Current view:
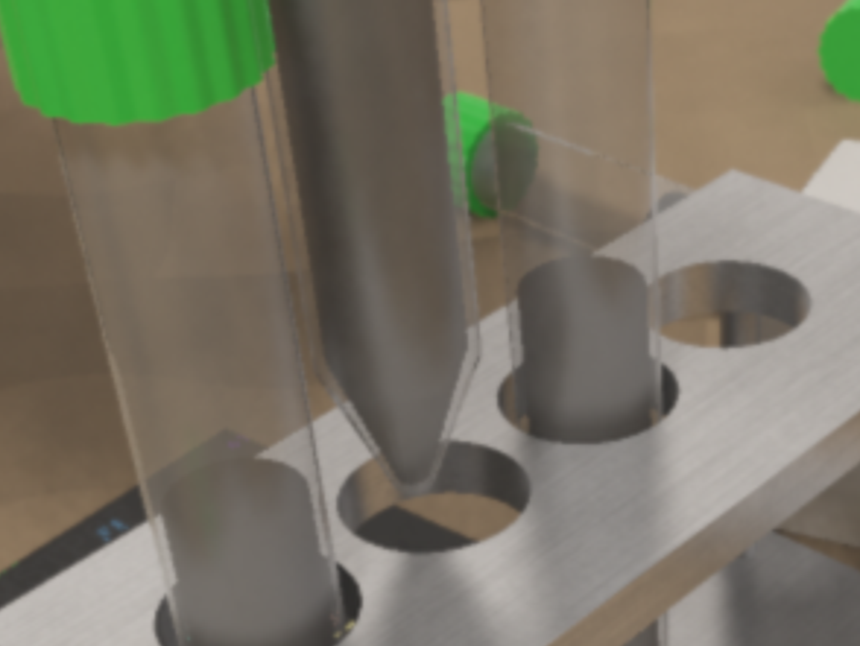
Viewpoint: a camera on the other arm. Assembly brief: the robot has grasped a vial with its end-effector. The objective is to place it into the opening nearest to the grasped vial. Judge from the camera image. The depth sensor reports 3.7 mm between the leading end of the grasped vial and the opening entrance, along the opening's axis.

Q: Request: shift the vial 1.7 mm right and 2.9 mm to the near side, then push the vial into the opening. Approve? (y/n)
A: No. That move goes the wrong way. Move the vial 1.7 mm right and 2.9 mm to the far side. Then guide it straight in.
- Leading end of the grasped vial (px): (413, 481)
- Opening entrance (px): (433, 494)
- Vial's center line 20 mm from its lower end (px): (388, 289)
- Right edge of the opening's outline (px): (530, 483)
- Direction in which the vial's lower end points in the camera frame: [0.05, 0.74, 0.67]
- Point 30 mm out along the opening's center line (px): (397, 204)
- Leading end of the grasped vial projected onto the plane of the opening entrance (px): (418, 514)
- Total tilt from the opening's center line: 0°
